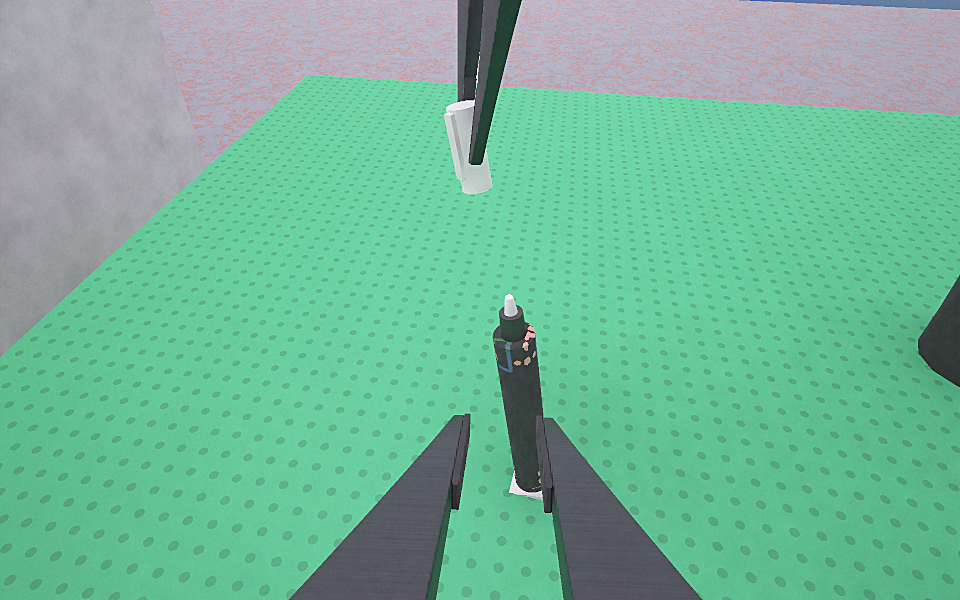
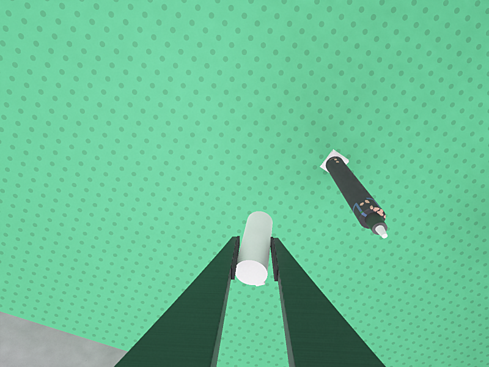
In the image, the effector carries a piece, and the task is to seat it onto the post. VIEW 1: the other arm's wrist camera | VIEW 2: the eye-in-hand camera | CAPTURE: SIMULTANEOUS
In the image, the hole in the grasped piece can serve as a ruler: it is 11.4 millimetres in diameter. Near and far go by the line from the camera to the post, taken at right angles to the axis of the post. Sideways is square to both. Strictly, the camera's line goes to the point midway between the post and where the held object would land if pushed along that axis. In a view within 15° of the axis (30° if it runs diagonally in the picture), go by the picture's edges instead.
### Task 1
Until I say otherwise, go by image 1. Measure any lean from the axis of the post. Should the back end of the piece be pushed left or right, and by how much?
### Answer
Right, 2°

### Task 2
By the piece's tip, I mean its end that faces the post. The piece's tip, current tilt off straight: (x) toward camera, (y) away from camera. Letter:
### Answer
x

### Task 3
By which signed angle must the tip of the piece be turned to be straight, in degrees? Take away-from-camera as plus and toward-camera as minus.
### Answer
+6°

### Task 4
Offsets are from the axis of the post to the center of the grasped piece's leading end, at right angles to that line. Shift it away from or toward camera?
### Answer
Toward

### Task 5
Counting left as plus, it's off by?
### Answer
6.6 mm

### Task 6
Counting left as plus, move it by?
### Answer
-6.6 mm

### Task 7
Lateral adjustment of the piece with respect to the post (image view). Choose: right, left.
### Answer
Right
